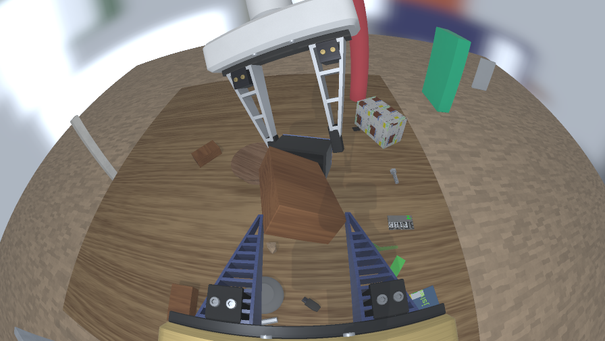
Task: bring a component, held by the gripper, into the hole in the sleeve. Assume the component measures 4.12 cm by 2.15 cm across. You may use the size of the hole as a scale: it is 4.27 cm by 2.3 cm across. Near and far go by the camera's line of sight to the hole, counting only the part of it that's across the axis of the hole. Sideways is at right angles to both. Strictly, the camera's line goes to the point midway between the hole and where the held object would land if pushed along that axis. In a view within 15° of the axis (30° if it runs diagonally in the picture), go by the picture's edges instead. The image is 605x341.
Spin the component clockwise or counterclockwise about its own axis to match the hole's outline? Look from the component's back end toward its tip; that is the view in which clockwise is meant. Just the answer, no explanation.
counterclockwise
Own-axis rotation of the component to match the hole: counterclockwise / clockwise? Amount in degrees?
28° counterclockwise
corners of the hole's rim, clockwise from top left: [273, 149], [323, 155], [322, 179], [276, 172]
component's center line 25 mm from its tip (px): [294, 184]
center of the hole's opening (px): [298, 164]
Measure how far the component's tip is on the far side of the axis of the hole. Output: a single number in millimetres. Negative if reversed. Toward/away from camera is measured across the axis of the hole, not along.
-4.5
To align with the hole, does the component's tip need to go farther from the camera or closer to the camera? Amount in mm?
4.5 mm farther
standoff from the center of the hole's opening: 15.4 mm
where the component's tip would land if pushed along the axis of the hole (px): [295, 156]
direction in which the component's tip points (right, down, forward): [-0.20, -0.53, 0.82]
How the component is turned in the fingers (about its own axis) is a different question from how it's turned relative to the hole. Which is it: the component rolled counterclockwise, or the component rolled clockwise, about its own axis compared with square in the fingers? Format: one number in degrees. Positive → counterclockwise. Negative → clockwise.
-28
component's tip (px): [288, 165]
